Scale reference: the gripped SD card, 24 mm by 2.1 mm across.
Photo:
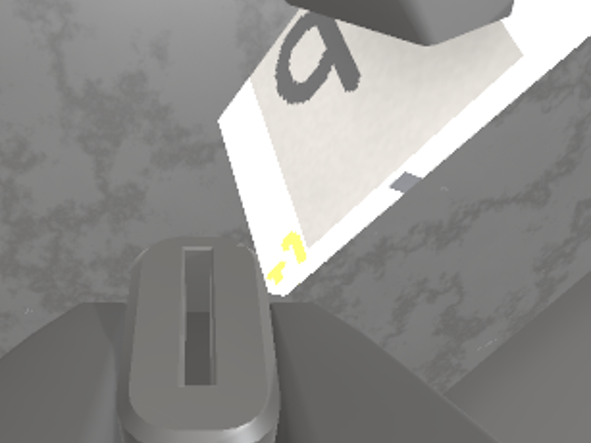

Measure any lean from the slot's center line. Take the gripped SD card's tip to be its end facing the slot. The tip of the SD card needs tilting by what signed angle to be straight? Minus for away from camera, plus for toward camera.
+8°
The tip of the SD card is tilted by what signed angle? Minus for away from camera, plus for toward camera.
-8°
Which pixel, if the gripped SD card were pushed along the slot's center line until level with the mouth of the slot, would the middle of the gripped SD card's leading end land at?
(239, 315)
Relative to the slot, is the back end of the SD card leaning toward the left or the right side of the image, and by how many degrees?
Toward the right side, 32 degrees
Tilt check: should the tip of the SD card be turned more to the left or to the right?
right
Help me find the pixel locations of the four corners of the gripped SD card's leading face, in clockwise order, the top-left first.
(217, 121), (231, 126), (283, 296), (267, 293)
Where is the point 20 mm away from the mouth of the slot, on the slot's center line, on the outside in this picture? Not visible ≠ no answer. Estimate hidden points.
(197, 169)
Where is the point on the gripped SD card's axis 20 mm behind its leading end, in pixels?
(386, 48)
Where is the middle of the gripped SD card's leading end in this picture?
(247, 202)
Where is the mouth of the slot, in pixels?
(197, 308)
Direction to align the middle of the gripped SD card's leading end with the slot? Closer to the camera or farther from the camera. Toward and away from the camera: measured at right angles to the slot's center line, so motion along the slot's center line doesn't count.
farther
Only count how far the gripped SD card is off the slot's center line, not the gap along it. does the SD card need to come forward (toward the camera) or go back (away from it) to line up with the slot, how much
back, 1.0 mm
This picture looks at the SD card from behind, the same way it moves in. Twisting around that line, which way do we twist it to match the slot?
Clockwise.
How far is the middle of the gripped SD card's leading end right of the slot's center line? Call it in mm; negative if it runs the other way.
5.5
